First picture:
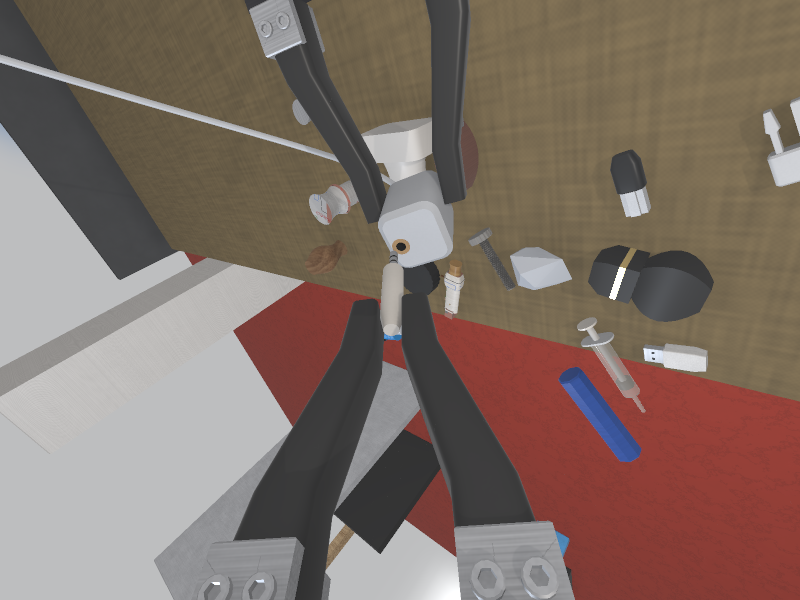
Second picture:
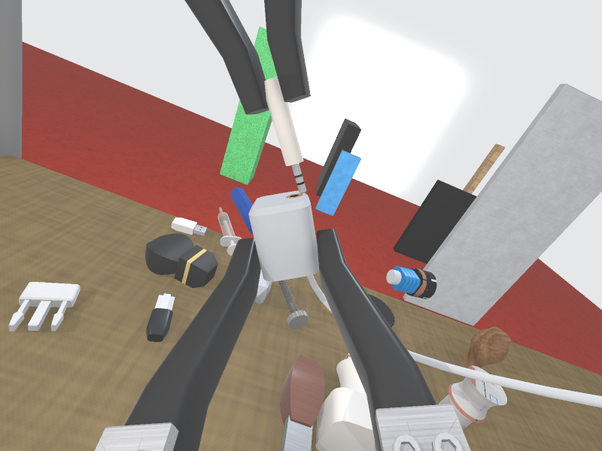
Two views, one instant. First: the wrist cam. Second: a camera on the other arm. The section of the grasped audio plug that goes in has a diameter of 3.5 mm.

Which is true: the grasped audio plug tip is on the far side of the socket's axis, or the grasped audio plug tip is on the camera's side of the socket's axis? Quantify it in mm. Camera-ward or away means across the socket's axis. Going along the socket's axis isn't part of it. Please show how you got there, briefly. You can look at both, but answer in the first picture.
The first picture: leading end at (393, 253), socket at (401, 246)
The second picture: leading end at (303, 192), socket at (294, 195)
Let g be the gap along the axis, d the offset away from the first picture's camera, and s the offset to the right in the first picture
s ≈ -2.4 mm
In the first picture it looks 3.6 mm out along the axis: 0.55 g + 0.84 d + 0.01 s = 3.6
In the second picture it looks 0.8 mm out along the axis: 0.98 g + 0.18 d + 0.12 s = 0.8
Solving: g = 0.4 mm, d = 4.1 mm
Answer: 4.1 mm to the far side

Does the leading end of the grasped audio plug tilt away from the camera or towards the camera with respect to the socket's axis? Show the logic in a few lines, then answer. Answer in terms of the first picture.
Leading end at (393, 253)
30 mm back along its center line: (392, 295)
If it were straight, that would be at (383, 297)
The difference has a component of 4.1 px towards the camera
At about 2.01 px/mm, that's 4.1 / 2.01 = 2.0 mm
Its back end leans asin(2.0 / 30) = 4° that way, so its leading end points away from the camera
Answer: away

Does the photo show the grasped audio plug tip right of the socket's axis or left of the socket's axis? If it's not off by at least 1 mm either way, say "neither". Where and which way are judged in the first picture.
left

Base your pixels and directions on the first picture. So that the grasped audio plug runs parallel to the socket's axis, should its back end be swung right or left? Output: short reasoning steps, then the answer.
Leading end at (393, 253)
30 mm back along its center line: (392, 295)
If it were straight, that would be at (383, 297)
The difference has a component of 7.8 px right
At about 2.67 px/mm, that's 7.8 / 2.67 = 2.9 mm
Its back end leans asin(2.9 / 30) = 6° that way, so its leading end points left
Answer: left

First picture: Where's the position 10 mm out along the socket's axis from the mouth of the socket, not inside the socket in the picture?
(398, 259)

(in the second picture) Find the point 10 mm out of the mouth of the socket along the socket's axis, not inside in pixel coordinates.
(290, 174)

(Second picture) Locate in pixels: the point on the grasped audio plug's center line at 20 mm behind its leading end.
(290, 150)

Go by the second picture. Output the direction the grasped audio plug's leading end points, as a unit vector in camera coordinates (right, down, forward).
[0.28, 0.91, 0.32]

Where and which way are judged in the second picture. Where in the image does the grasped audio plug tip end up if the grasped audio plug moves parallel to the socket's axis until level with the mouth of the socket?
(303, 193)

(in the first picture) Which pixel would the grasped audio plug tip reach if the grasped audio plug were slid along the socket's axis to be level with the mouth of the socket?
(393, 253)

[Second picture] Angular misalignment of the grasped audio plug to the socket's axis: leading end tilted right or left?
right

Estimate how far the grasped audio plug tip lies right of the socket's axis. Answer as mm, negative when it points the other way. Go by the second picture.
4.3
